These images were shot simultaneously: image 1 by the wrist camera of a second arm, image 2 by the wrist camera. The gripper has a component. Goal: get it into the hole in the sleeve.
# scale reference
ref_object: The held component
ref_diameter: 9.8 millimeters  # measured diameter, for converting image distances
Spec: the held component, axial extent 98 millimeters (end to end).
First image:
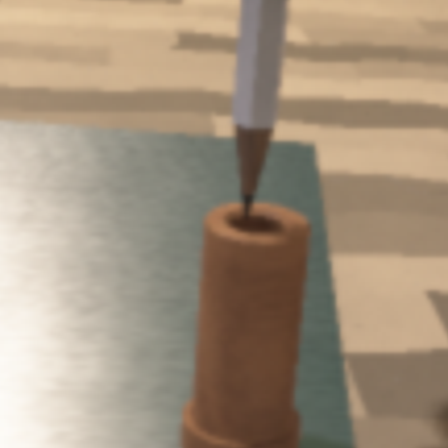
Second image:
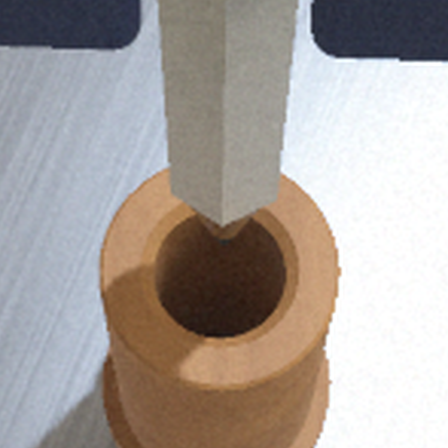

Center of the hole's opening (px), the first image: (257, 221)
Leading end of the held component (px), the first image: (246, 215)
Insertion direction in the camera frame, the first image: [-0.08, 0.92, 0.37]
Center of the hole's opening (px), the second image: (220, 270)
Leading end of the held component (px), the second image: (224, 239)
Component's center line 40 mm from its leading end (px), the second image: (227, 75)
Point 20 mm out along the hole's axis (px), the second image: (221, 200)
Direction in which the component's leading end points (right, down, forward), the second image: [-0.05, 0.24, 0.97]
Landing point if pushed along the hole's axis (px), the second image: (223, 243)
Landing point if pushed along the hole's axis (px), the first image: (245, 221)
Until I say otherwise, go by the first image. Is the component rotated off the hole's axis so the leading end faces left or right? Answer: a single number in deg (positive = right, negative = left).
-1
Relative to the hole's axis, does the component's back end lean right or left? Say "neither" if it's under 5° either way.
neither
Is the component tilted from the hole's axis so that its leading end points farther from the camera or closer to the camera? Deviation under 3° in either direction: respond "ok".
ok
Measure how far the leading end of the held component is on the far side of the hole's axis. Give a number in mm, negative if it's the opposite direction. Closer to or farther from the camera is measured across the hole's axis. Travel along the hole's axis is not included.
-0.7
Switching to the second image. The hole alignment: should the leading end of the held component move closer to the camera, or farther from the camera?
Closer
